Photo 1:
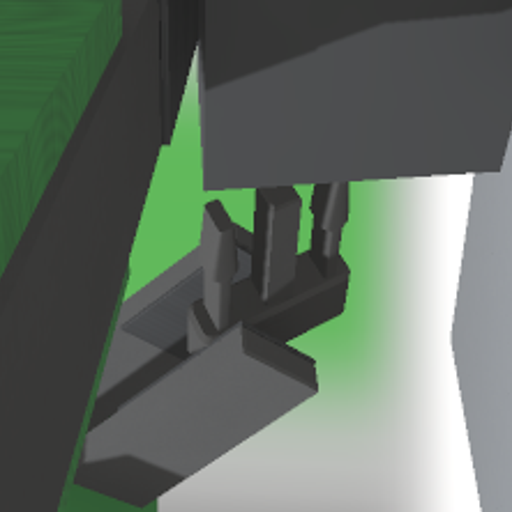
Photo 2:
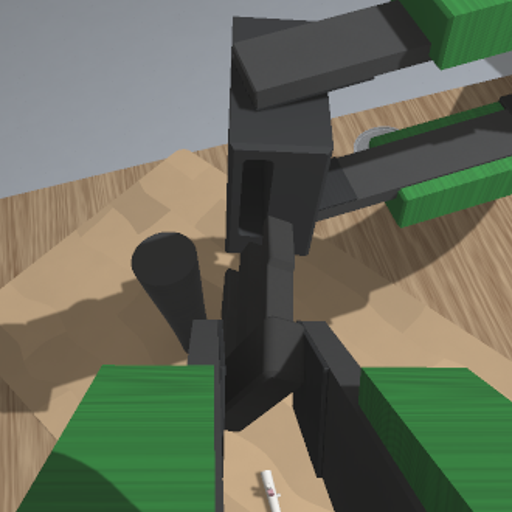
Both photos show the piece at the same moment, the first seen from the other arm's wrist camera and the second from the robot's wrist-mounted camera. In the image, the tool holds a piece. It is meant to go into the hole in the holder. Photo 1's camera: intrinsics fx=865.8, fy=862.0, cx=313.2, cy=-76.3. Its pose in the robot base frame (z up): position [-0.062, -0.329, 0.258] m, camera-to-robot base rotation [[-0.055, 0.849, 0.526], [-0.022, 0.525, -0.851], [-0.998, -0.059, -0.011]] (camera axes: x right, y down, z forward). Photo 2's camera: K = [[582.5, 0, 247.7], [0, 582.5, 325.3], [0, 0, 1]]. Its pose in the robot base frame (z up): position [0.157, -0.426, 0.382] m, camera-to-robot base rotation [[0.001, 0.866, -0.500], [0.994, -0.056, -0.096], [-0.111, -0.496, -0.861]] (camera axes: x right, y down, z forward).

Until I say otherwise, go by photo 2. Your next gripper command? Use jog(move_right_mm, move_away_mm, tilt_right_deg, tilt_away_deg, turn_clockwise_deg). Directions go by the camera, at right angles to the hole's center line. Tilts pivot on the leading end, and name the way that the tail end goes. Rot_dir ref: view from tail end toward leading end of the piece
jog(-0.4, 5.4, 2, 0, -22)

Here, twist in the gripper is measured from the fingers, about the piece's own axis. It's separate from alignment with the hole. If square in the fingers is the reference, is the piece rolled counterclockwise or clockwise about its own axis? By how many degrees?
22° clockwise
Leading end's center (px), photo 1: (279, 190)
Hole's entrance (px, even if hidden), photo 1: (317, 99)
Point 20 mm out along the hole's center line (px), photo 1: (309, 179)
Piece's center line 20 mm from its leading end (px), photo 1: (273, 257)
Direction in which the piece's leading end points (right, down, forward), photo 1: [0.07, -0.83, -0.55]
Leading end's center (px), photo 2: (256, 250)
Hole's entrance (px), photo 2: (254, 201)
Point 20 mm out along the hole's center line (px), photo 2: (255, 256)
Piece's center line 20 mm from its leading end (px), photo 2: (254, 315)
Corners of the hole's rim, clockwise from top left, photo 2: (243, 159), (274, 160), (264, 236), (238, 235)
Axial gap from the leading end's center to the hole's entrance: 22.4 mm
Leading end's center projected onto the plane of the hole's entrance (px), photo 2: (256, 187)
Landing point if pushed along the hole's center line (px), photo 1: (285, 100)
